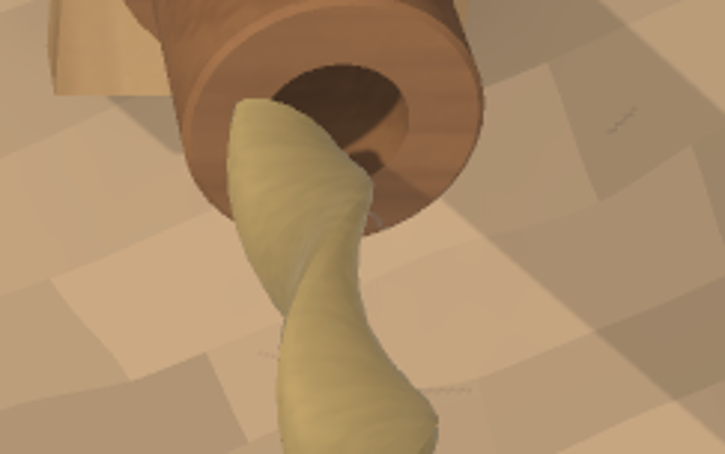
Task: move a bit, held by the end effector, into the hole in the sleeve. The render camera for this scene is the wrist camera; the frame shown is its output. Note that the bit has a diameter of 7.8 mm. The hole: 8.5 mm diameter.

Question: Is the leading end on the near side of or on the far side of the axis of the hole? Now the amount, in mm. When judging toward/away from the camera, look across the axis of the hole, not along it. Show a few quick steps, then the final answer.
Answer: Leading end at (287, 137), hole at (333, 126)
Gap along the axis ≈ 1.6 mm
Pushed straight in, it lands at (283, 121)
Its miss has a component of 18.4 px to the near side
Scale that way ≈ 14.35 px/mm
Offset = 18.4 / 14.35 = 1.3 mm
Answer: near side, 1.3 mm

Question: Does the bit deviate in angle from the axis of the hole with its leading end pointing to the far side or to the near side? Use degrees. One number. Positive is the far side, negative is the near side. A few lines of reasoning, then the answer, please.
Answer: Leading end at (287, 137)
20 mm back along its center line: (343, 365)
If it were straight, that would be at (347, 362)
The difference has a component of 1.8 px to the far side
At about 15.09 px/mm, that's 1.8 / 15.09 = 0.1 mm
Its rear end leans asin(0.1 / 20) = 0° that way
Answer: 0

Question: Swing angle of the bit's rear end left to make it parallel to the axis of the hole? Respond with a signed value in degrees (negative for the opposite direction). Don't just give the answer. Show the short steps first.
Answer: Leading end at (287, 137)
20 mm back along its center line: (343, 365)
If it were straight, that would be at (347, 362)
The difference has a component of 4.5 px left
At about 20.02 px/mm, that's 4.5 / 20.02 = 0.2 mm
Its rear end leans asin(0.2 / 20) = 1° that way, so its leading end points right
Answer: -1

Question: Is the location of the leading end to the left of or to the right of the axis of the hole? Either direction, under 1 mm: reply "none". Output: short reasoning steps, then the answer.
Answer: Leading end at (287, 137), hole at (333, 126)
Gap along the axis ≈ 1.6 mm
Pushed straight in, it lands at (283, 121)
Its miss has a component of 47.2 px left
Scale that way ≈ 18.04 px/mm
Offset = 47.2 / 18.04 = 2.6 mm
Answer: left

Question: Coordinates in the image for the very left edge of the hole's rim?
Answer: (260, 146)

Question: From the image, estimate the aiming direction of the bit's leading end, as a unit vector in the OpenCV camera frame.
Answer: [0.01, -0.60, 0.80]
